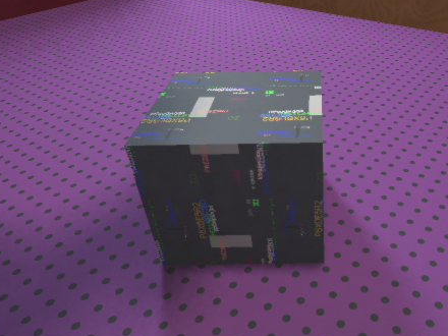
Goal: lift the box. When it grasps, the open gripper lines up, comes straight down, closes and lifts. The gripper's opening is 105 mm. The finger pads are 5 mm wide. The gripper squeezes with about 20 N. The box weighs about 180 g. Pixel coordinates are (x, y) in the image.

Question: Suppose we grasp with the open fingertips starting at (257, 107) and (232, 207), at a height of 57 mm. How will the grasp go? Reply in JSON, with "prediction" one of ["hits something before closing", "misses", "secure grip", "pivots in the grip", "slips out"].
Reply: {"prediction": "secure grip"}
